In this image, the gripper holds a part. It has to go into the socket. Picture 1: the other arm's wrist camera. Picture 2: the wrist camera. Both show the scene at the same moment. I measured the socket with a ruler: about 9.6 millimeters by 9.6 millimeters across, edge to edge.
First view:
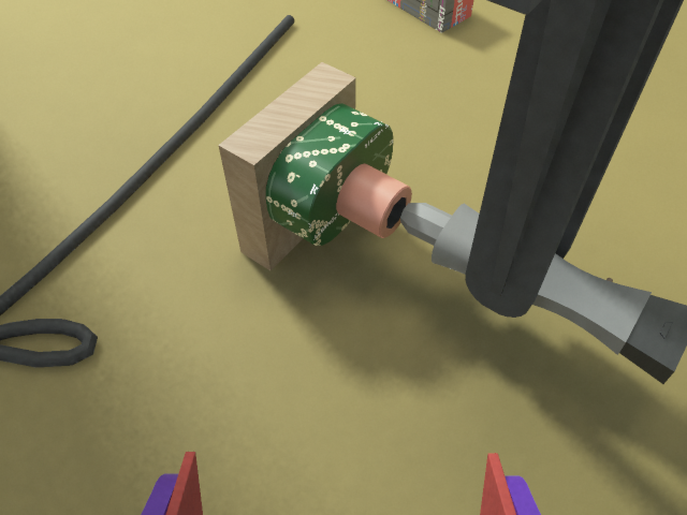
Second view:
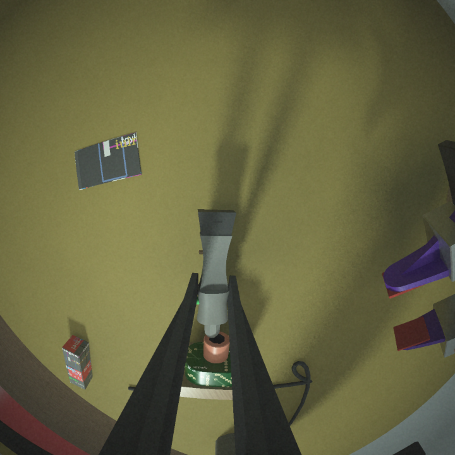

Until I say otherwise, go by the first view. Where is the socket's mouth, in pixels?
(396, 212)
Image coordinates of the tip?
(406, 212)
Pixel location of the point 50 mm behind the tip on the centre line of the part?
(573, 294)
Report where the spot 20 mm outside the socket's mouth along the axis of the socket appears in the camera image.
(458, 246)
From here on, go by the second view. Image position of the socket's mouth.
(217, 338)
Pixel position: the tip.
(211, 334)
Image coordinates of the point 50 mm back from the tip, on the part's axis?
(214, 262)
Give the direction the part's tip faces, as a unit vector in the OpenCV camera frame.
[-0.05, 0.97, 0.23]
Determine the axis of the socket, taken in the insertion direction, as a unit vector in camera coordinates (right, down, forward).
[-0.07, 0.98, 0.20]
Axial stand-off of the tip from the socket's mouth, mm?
1.1 mm
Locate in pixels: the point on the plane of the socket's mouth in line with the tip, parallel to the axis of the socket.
(211, 336)
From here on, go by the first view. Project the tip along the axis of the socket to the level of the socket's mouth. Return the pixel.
(402, 210)
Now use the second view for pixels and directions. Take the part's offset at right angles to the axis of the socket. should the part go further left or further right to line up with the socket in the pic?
further right
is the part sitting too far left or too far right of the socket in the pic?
too far left
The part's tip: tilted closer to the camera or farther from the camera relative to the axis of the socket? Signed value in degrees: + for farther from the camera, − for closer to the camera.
+2
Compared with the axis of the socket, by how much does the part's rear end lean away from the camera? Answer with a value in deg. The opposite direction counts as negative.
-2
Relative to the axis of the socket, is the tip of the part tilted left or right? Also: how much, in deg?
Right, 1°
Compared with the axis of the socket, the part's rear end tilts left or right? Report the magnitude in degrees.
Left, 1°
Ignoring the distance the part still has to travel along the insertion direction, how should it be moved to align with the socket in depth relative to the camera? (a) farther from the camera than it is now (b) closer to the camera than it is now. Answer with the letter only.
b
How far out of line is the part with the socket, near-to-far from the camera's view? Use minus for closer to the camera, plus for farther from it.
+2.1 mm
